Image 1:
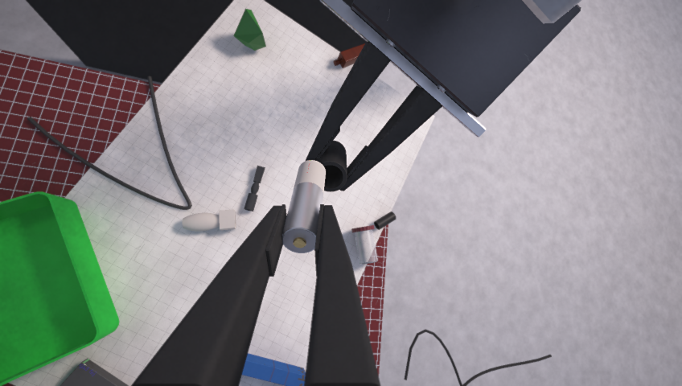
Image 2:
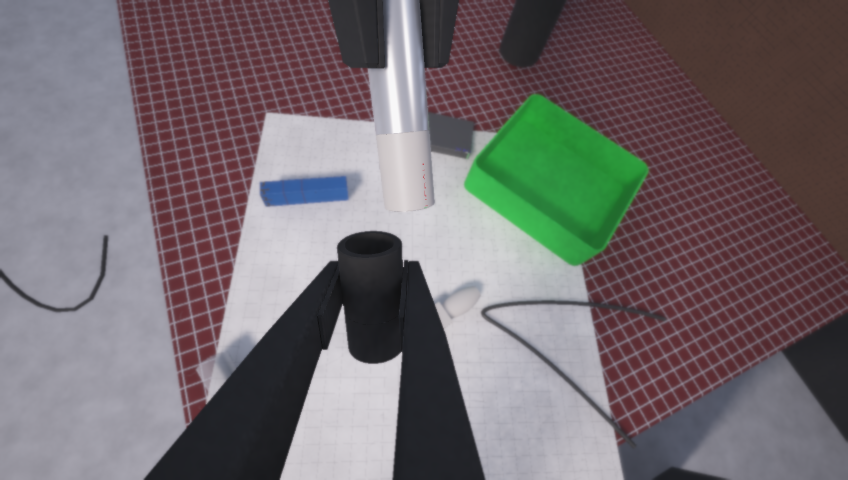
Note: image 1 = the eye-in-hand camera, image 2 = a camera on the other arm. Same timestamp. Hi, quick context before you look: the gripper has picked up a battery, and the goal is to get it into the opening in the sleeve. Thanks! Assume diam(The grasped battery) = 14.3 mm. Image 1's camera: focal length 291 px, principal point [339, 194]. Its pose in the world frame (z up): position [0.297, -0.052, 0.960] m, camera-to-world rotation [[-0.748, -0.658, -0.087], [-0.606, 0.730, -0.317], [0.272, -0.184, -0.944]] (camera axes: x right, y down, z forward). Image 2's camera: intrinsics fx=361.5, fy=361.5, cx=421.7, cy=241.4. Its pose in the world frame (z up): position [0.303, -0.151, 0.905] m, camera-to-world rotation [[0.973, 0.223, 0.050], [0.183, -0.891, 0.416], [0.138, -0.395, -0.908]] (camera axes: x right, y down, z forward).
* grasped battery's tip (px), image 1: [312, 171]
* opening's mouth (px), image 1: [330, 177]
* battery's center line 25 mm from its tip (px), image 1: [306, 201]
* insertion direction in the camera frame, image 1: [0.01, -0.47, 0.88]
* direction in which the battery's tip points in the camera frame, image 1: [0.02, -0.60, 0.80]
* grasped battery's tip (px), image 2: [409, 206]
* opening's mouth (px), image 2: [369, 243]
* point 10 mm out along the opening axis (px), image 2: [367, 212]
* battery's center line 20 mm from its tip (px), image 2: [402, 132]
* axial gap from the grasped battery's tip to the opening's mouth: 12.3 mm
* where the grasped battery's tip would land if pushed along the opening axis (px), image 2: [410, 245]
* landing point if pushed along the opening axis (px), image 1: [314, 162]

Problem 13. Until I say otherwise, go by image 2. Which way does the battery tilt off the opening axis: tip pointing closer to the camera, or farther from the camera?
closer

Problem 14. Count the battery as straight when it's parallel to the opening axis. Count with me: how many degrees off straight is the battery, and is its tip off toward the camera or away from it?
8 degrees, toward the camera.

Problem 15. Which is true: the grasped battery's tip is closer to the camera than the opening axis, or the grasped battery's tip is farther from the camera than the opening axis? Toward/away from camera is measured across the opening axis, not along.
closer

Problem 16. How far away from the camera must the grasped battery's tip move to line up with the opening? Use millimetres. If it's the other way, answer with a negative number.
+2.9

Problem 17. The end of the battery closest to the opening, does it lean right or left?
It leans right.
